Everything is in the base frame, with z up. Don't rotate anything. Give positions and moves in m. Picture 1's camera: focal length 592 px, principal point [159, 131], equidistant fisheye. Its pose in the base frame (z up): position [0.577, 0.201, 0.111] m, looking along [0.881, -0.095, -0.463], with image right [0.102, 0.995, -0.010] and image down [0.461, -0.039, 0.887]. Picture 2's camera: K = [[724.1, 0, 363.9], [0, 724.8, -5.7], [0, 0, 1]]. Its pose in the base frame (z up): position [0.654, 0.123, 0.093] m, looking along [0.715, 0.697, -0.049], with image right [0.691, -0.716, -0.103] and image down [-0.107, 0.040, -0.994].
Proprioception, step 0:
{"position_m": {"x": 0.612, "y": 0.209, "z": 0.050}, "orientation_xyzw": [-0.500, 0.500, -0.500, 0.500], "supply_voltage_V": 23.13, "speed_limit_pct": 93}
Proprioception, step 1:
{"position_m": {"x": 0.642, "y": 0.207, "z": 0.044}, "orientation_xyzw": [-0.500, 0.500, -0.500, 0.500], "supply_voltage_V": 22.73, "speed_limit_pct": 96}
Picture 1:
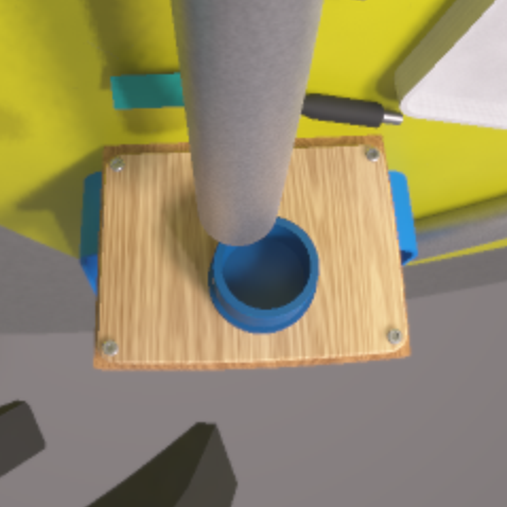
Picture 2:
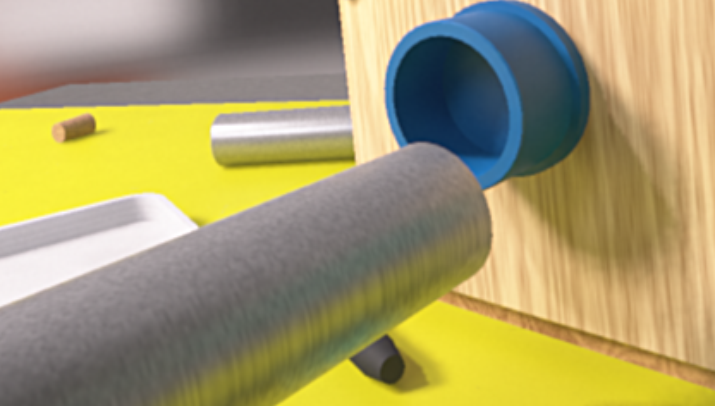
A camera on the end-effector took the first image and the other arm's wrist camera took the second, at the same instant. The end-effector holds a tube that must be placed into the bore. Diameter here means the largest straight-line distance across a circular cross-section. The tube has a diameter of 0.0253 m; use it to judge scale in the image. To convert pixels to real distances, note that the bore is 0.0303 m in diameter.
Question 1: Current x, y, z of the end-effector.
{"x": 0.642, "y": 0.207, "z": 0.044}
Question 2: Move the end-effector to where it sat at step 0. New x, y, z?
{"x": 0.612, "y": 0.209, "z": 0.050}
